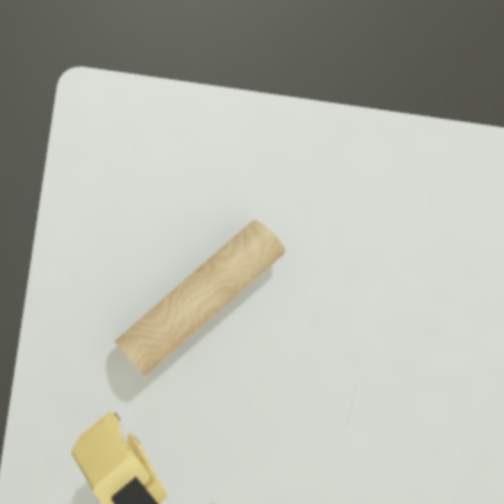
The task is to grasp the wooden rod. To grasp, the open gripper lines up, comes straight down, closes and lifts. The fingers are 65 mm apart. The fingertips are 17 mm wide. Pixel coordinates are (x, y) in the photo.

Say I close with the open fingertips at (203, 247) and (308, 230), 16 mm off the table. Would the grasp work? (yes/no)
no
